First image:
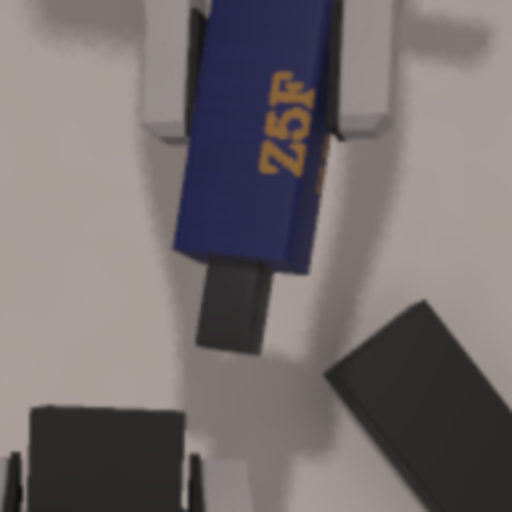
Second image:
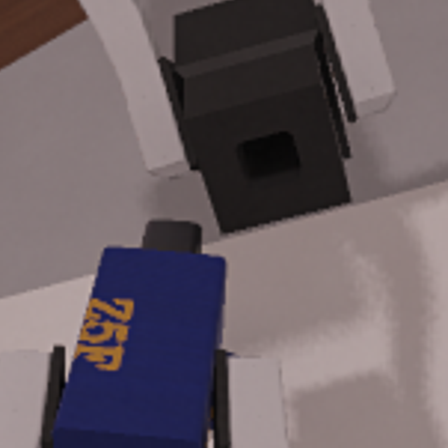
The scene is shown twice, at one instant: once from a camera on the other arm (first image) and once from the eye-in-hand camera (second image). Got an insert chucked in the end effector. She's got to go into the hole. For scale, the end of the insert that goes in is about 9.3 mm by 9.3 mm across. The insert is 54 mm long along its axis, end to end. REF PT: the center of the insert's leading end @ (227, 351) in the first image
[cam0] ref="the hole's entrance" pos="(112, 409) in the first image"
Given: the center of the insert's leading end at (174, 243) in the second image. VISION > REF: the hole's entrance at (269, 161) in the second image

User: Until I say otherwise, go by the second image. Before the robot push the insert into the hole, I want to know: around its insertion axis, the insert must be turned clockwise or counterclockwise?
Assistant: Counterclockwise

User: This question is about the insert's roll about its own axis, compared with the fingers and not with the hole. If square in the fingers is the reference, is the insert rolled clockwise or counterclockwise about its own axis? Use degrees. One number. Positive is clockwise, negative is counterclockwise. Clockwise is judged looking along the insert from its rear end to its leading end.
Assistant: 0

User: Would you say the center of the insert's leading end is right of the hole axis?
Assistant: No

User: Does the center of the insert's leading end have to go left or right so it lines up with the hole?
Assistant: Right
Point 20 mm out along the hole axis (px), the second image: (276, 226)
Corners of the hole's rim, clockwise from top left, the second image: (233, 144), (291, 128), (305, 179), (248, 193)

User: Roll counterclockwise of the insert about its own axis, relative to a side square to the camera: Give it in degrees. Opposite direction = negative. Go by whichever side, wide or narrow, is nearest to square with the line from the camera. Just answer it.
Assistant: 8

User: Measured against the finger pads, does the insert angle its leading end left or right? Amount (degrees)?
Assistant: Right, 6°
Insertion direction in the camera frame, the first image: [-0.04, 1.00, 0.02]
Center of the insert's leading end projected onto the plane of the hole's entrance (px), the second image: (174, 211)
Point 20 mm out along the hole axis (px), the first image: (117, 280)

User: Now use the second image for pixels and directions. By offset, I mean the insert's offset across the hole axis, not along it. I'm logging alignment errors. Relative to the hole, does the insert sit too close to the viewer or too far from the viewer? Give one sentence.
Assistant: It sits too far from the viewer.

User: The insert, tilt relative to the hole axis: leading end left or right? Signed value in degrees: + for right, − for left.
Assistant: 6

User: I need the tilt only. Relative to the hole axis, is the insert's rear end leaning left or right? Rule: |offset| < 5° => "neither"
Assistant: Left
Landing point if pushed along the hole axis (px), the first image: (225, 413)
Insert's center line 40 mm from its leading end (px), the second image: (140, 408)
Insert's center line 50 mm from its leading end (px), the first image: (277, 39)
